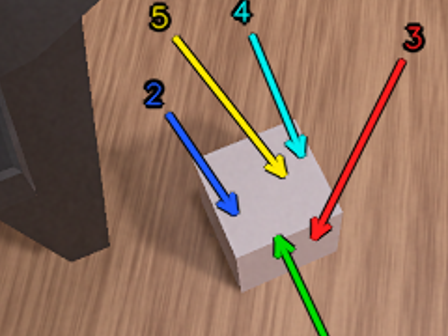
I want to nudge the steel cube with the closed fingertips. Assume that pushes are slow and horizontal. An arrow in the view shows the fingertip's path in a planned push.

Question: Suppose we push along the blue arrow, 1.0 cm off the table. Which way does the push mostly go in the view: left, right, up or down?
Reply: down

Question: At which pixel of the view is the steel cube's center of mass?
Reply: (267, 207)

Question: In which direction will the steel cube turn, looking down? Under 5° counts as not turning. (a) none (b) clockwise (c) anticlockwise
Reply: c
